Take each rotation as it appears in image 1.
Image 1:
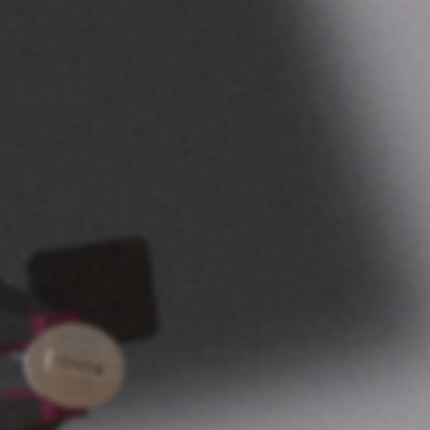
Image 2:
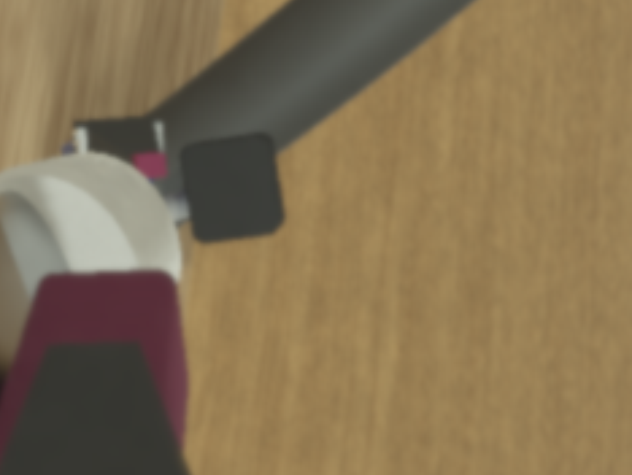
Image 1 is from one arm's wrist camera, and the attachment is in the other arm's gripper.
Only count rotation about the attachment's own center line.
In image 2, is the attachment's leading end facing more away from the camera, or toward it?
away
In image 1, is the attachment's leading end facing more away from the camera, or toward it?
toward
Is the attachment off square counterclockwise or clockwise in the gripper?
clockwise
